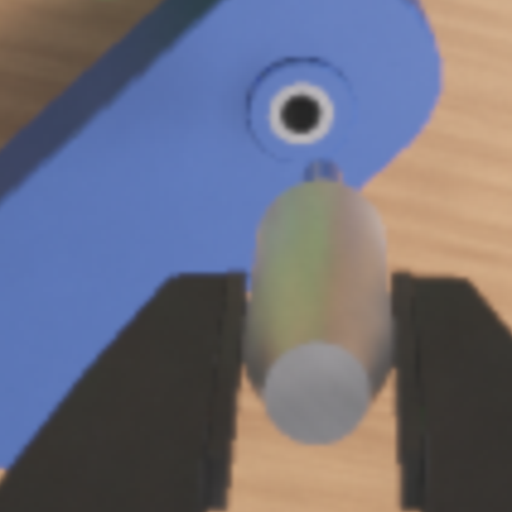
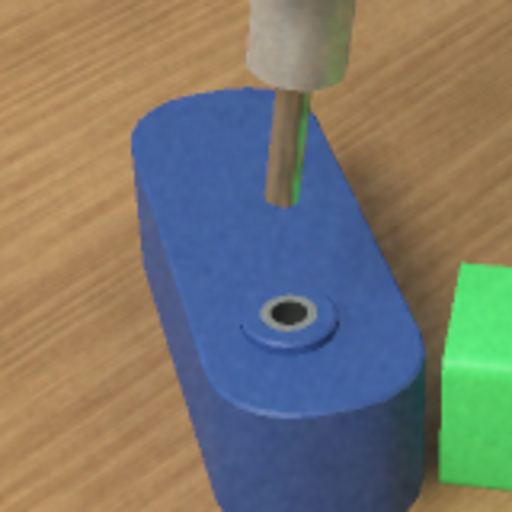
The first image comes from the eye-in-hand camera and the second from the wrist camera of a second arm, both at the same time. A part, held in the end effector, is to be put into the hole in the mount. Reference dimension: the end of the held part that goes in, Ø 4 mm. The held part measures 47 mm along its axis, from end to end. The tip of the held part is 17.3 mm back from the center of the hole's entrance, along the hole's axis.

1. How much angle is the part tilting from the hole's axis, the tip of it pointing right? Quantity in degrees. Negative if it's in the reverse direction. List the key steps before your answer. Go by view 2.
Tip at (281, 201)
20 mm back along its center line: (298, 47)
If it were straight, that would be at (274, 47)
The difference has a component of 23.8 px right
At about 9.35 px/mm, that's 23.8 / 9.35 = 2.5 mm
Its tail end leans asin(2.5 / 20) = 7° that way, so its tip points left
So: -7
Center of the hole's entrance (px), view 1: (301, 113)
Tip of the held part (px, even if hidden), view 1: (322, 177)
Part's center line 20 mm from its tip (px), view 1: (320, 251)
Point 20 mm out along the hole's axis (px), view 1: (310, 192)
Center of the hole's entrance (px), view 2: (289, 313)
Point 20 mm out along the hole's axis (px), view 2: (283, 174)
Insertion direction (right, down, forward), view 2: [0.07, 0.79, 0.61]
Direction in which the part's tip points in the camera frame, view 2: [-0.06, 0.79, 0.61]
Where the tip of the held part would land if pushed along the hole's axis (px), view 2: (286, 319)
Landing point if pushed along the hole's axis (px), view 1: (312, 111)
